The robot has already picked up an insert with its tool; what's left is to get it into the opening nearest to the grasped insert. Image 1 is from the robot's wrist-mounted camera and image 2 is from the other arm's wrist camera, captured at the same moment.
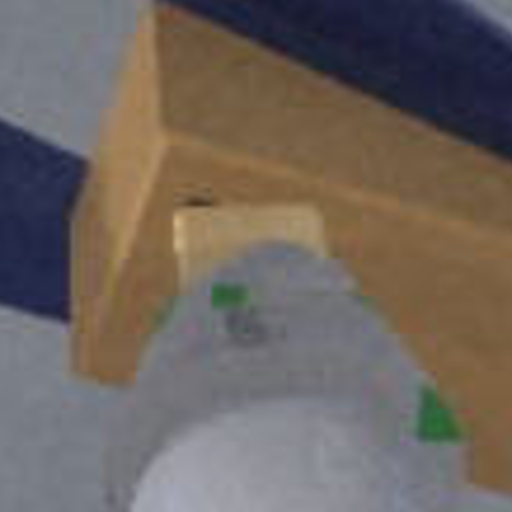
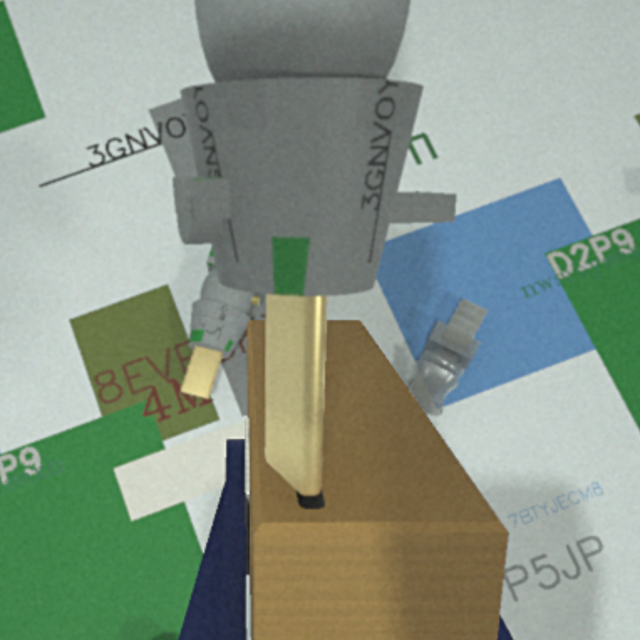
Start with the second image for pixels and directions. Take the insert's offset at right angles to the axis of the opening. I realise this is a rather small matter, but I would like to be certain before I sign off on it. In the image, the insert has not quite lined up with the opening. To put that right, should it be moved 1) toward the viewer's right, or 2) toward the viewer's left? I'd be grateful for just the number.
1
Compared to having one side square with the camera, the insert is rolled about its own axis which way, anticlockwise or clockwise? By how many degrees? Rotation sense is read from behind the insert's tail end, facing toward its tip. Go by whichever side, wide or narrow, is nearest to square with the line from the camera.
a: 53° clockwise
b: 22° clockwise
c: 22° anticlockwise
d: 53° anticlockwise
c
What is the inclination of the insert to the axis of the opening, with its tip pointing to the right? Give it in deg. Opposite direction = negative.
0
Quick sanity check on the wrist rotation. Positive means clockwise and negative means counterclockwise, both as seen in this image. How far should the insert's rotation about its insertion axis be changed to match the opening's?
18°
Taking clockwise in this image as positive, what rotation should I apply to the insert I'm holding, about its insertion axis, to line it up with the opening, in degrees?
+18°
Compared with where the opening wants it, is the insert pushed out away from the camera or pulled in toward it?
Pulled in
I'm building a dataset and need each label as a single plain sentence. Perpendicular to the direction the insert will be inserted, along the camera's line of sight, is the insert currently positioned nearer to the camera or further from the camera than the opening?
It is positioned nearer to the camera.
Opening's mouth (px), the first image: (252, 230)
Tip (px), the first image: (248, 216)
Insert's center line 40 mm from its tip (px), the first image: (283, 466)
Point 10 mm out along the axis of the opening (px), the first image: (259, 284)
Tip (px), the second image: (291, 475)
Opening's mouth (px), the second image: (308, 485)
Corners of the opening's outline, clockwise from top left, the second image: (291, 464), (315, 464), (326, 509), (298, 509)
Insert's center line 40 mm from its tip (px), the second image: (298, 101)
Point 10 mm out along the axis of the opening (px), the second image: (309, 403)
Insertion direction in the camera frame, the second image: [0.00, 0.94, 0.33]
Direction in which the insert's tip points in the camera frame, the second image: [0.00, 0.95, 0.32]
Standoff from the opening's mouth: 1.8 mm
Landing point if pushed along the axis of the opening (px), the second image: (291, 489)
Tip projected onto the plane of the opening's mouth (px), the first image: (246, 207)
